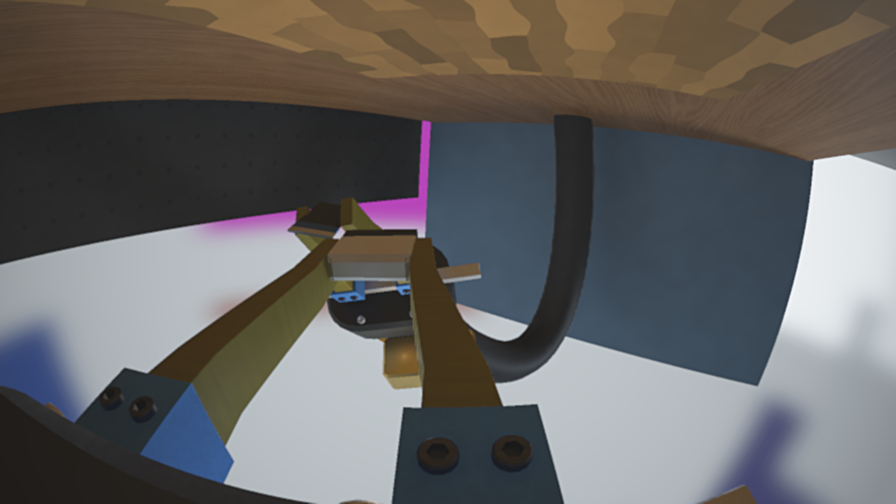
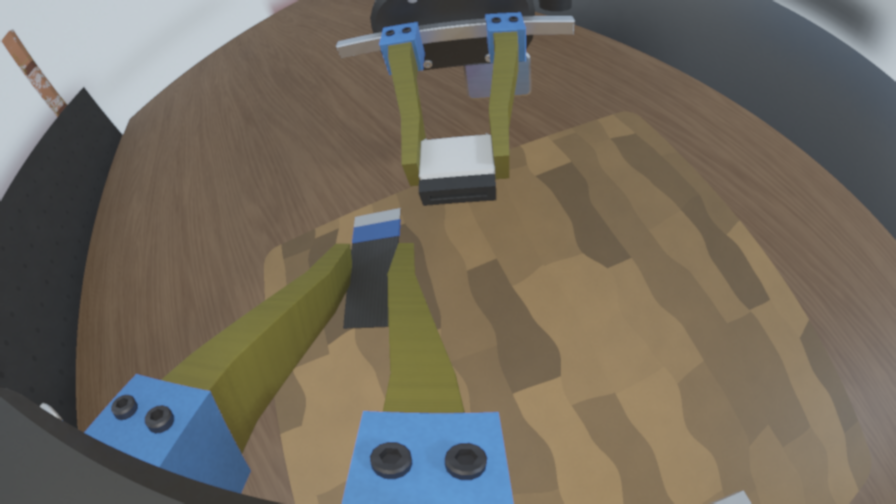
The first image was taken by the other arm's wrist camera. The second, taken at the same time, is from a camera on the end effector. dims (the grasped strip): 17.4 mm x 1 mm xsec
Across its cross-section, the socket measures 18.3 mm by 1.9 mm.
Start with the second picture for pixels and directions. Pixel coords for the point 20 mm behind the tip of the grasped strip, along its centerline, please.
(372, 268)

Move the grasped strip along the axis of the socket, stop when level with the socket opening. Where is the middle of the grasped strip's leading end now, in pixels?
(378, 206)

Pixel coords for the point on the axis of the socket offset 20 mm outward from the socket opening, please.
(459, 252)

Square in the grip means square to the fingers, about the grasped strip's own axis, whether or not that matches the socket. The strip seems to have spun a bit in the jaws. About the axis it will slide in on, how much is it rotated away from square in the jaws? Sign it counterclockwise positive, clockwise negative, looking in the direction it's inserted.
19°

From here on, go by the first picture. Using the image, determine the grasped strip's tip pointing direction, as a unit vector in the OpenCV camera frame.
[0.02, 0.39, -0.92]

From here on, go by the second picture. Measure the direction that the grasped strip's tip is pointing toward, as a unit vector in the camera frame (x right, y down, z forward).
[0.00, -0.91, 0.41]

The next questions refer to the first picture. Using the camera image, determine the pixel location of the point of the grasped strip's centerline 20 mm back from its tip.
(325, 217)

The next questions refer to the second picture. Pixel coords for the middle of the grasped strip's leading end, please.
(377, 213)

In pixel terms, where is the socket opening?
(458, 196)

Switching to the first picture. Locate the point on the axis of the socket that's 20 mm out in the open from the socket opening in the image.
(390, 223)

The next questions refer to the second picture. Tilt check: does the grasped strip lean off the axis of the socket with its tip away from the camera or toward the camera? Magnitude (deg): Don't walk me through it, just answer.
Toward, 1°

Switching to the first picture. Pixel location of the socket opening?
(381, 240)

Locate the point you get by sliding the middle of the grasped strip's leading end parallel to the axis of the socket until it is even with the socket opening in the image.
(306, 236)

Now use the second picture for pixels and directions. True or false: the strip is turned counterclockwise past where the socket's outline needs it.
True

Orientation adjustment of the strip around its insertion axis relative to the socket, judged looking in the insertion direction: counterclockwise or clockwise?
clockwise

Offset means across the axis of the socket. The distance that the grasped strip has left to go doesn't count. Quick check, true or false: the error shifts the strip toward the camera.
False

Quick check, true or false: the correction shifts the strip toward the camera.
True

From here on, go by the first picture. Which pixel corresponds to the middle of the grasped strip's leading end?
(309, 234)

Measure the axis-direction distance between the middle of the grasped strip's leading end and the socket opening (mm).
2.8 mm

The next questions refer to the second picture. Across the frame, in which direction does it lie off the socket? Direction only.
left

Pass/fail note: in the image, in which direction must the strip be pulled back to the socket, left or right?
Right

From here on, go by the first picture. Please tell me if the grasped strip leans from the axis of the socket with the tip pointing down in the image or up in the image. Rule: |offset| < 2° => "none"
none
